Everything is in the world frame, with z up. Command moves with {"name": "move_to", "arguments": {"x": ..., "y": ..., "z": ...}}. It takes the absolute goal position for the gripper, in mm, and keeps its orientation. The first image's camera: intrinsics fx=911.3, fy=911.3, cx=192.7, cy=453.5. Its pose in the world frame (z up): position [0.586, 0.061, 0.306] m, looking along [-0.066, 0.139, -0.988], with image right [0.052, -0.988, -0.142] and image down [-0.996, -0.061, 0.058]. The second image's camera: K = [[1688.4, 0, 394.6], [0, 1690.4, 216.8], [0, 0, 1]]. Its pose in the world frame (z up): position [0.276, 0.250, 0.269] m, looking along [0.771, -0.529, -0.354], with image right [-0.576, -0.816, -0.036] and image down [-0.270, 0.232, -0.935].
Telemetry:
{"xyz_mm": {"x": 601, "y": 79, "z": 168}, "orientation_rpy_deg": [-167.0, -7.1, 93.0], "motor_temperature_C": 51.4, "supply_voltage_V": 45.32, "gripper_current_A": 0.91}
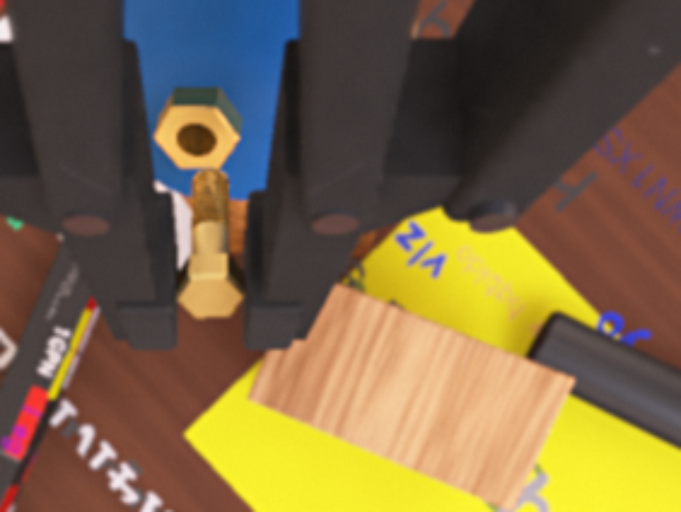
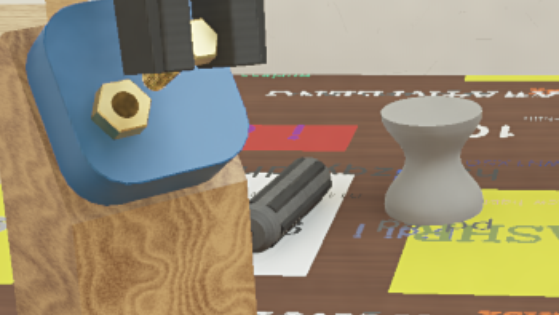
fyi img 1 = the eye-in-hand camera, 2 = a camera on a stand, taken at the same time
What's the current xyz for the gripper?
{"x": 601, "y": 79, "z": 168}
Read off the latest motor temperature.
51.4 C
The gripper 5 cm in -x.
{"name": "move_to", "arguments": {"x": 551, "y": 79, "z": 168}}
